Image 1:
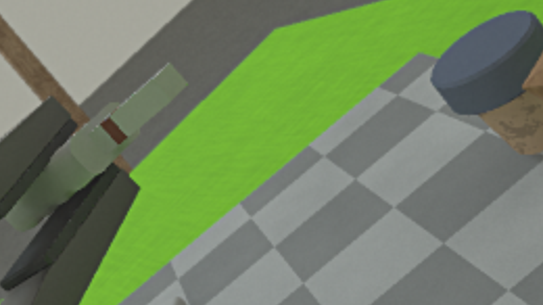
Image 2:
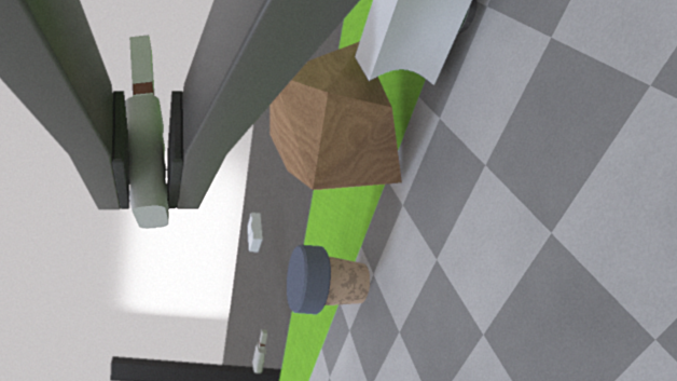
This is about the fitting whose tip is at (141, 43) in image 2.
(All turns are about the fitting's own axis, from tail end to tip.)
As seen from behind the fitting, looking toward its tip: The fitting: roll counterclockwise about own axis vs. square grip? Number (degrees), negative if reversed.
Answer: 6
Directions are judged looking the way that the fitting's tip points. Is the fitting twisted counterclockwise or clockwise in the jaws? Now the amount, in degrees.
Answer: counterclockwise, 6 deg
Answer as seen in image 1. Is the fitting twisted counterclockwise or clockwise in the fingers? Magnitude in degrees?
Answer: clockwise, 6 deg
